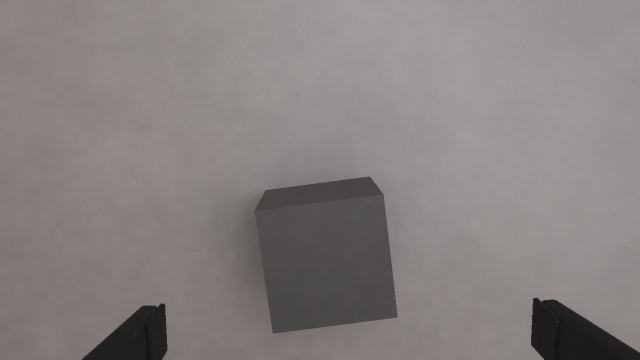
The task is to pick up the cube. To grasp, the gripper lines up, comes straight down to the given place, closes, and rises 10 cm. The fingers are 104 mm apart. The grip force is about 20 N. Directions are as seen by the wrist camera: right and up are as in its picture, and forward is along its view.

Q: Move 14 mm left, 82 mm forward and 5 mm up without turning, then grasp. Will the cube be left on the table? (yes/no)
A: no

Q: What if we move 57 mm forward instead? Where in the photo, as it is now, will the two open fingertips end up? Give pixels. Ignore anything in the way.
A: (207, 287) and (475, 283)

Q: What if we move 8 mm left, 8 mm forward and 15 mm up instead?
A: (147, 270) and (495, 265)

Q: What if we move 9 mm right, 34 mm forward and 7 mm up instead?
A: (218, 280) and (518, 276)

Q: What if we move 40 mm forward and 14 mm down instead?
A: (198, 334) and (488, 330)

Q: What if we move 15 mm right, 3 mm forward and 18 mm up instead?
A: (222, 262) and (580, 258)

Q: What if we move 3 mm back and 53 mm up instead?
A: (163, 138) and (535, 134)

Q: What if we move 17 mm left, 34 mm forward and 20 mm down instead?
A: (144, 356) and (443, 351)
